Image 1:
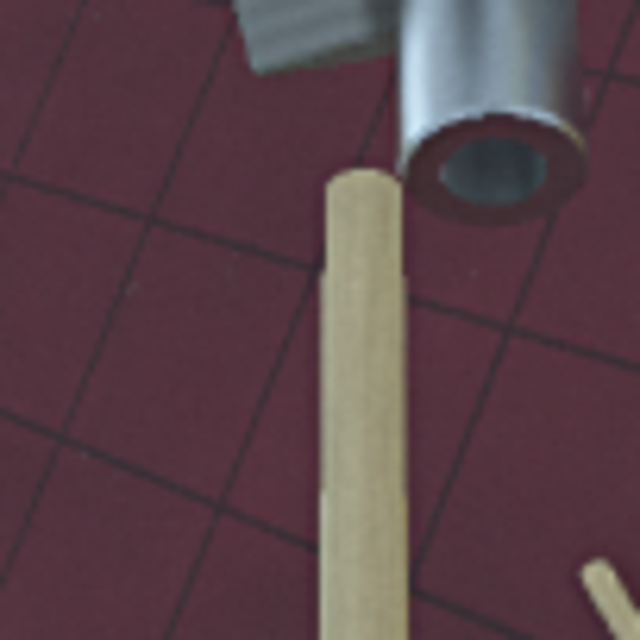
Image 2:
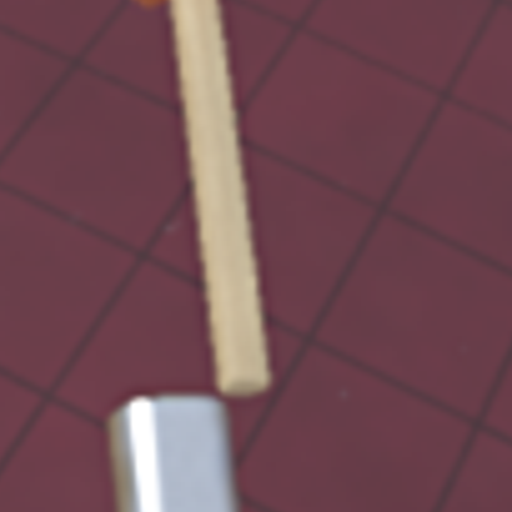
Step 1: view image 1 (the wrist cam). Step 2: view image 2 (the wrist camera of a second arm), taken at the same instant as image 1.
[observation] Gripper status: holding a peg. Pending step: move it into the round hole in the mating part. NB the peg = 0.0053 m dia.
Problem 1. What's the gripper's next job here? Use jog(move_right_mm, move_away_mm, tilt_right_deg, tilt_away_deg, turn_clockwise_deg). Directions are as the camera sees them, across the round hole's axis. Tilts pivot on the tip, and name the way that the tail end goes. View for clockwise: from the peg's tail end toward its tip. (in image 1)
jog(9.1, -0.7, 0, 0, 0)
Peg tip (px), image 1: [363, 191]
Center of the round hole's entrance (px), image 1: [495, 172]
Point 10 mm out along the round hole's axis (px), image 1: [500, 290]
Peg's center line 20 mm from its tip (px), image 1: [363, 438]
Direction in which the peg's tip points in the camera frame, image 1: [0.00, -0.80, 0.59]
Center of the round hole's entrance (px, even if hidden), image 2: [168, 412]
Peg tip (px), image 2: [244, 388]
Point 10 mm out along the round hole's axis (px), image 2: [158, 326]
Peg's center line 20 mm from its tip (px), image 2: [222, 217]
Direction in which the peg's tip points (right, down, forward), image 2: [0.10, 0.94, -0.34]
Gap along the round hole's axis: 1 mm
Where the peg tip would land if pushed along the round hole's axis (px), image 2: [245, 395]
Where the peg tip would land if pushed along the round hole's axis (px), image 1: [363, 181]
